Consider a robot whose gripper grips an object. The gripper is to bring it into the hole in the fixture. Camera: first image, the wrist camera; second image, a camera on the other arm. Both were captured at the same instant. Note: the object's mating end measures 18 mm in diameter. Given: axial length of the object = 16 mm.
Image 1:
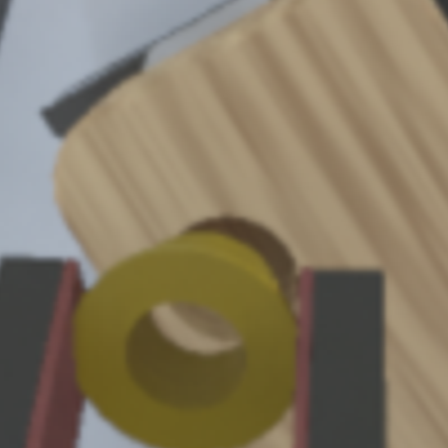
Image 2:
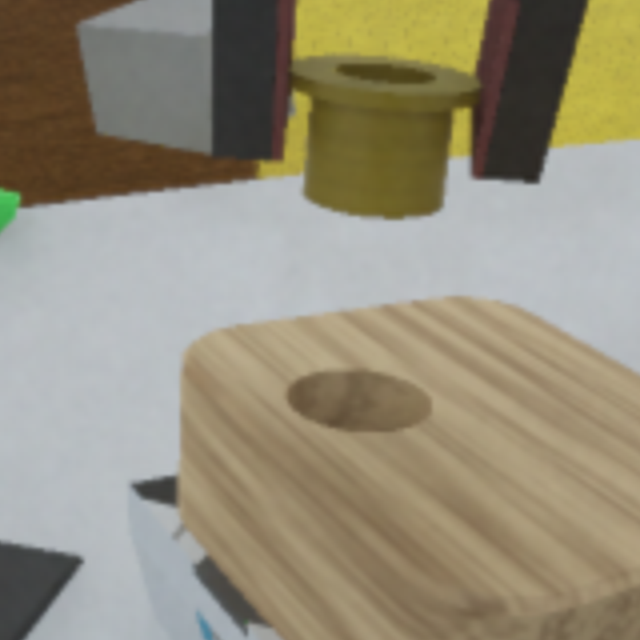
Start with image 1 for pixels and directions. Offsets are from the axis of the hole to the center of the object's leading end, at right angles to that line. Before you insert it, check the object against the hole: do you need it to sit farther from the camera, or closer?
Farther
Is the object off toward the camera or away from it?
toward
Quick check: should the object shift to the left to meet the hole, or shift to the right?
It should shift to the right.
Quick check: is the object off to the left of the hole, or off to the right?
It's off to the left.
